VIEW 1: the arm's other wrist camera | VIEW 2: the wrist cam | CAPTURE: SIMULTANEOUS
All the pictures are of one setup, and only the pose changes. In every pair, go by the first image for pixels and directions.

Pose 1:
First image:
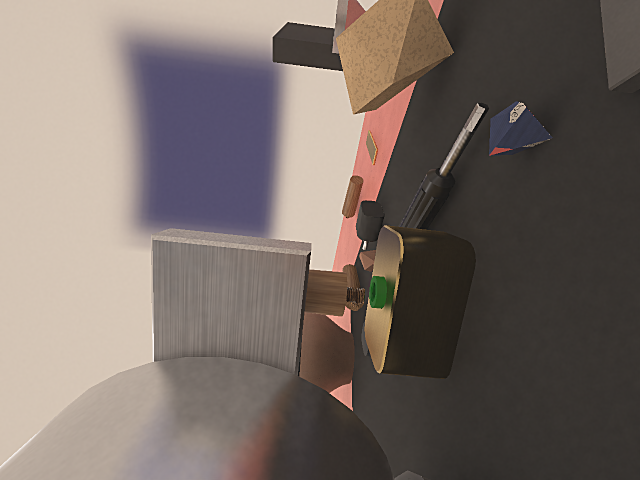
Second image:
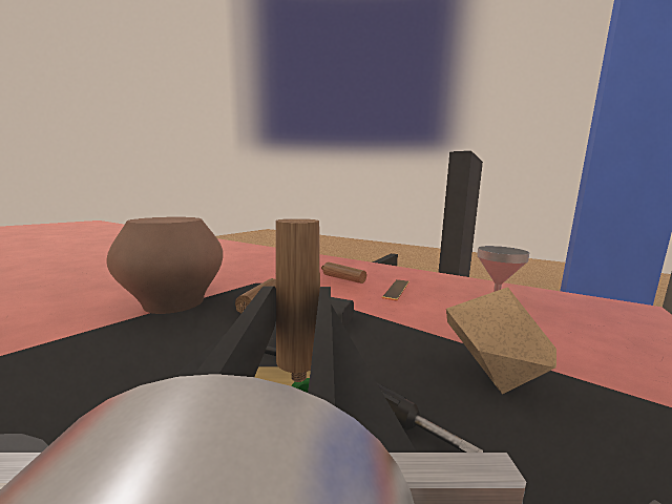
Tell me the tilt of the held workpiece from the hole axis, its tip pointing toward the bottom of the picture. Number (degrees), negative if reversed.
0
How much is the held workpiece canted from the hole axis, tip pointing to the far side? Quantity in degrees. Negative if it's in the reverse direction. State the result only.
0
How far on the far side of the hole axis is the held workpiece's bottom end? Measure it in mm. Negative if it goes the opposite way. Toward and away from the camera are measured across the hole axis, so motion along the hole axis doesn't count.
4
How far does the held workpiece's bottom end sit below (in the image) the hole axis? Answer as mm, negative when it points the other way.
3
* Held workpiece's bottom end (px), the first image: (363, 296)
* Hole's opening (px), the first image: (372, 291)
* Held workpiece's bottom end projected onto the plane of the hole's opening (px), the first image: (370, 296)
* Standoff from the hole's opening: 4 mm

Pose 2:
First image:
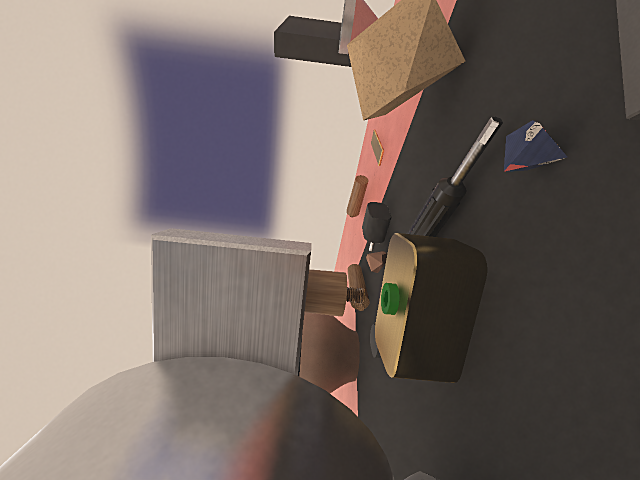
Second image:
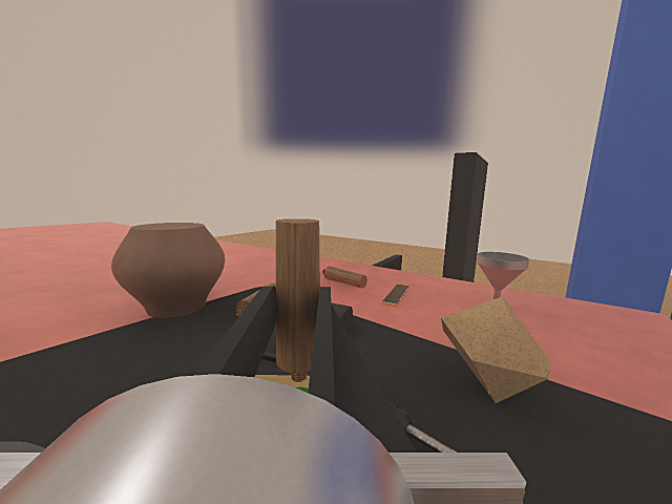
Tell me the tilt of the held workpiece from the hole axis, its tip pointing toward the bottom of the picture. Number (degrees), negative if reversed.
0
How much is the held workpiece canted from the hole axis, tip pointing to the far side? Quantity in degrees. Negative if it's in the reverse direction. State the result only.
0
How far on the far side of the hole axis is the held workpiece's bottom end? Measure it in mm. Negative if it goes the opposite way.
0
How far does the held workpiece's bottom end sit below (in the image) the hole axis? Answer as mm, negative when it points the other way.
0
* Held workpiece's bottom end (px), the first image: (363, 296)
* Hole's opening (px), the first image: (385, 298)
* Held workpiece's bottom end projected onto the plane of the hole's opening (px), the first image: (385, 298)
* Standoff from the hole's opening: 11 mm

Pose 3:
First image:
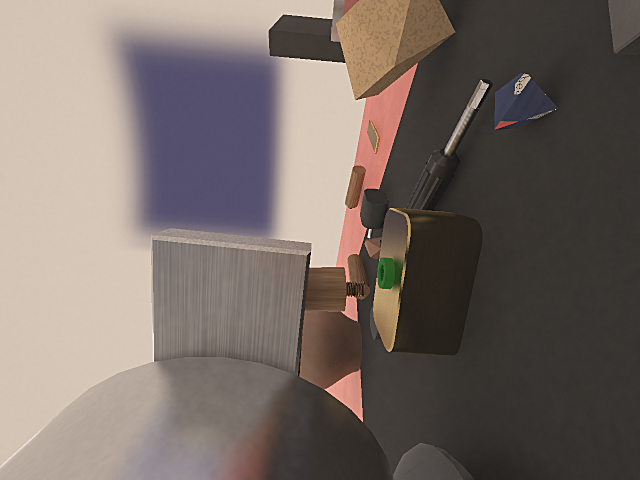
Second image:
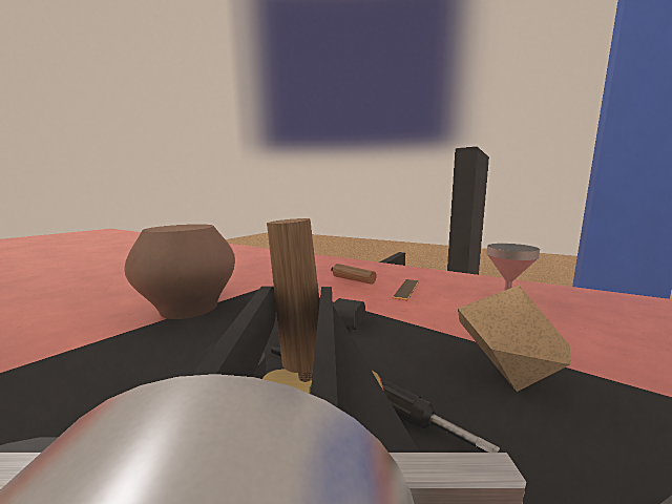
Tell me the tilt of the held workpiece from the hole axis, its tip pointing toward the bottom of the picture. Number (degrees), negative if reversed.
-4
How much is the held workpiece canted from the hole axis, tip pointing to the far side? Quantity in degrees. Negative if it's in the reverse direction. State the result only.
-1
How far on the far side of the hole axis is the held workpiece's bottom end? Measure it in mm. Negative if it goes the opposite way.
2
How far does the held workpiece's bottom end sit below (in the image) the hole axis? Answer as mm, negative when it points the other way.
9
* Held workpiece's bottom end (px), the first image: (364, 289)
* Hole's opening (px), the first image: (381, 272)
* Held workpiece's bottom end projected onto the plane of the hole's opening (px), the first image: (379, 290)
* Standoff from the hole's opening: 8 mm
